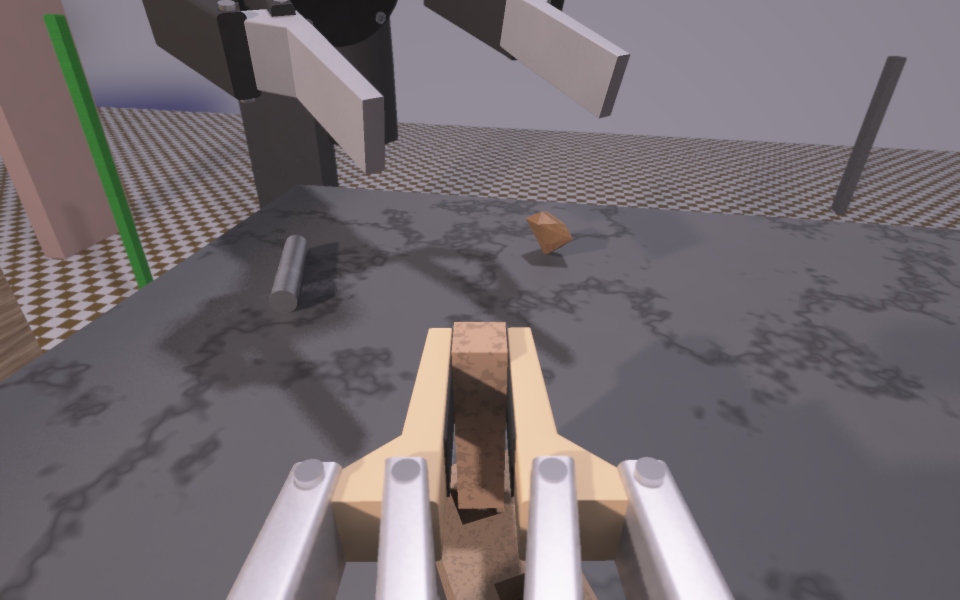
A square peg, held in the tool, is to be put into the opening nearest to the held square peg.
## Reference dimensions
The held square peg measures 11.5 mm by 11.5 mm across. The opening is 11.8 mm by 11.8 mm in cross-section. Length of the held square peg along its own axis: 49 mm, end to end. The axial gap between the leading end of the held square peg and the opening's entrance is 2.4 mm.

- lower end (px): (481, 489)
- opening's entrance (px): (476, 499)
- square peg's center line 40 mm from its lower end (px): (479, 369)
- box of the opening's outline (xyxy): [448, 477, 506, 525]
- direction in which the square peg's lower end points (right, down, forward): [0.01, 0.86, 0.51]
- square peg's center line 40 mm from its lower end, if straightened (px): (484, 368)
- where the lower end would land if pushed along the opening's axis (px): (480, 495)
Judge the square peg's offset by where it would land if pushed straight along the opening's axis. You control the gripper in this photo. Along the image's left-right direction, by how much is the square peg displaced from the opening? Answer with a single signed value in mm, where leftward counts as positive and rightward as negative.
-1.1 mm
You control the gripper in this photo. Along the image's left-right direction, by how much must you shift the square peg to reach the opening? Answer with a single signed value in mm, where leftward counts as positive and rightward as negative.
+1.1 mm
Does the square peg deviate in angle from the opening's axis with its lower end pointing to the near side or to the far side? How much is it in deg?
far side, 1°
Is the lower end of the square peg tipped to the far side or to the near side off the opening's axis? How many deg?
far side, 1°
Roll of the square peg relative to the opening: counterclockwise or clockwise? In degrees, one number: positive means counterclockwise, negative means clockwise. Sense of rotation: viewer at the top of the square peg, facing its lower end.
-20
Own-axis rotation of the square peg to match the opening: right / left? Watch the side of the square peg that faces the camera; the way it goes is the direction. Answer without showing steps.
right
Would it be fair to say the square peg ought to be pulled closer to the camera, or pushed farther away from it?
pulled
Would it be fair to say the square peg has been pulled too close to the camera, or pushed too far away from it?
pushed
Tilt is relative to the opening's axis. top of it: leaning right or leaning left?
left
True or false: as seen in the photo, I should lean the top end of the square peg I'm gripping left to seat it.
False
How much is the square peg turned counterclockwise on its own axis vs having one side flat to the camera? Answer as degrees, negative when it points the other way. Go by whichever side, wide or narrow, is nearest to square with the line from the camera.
0
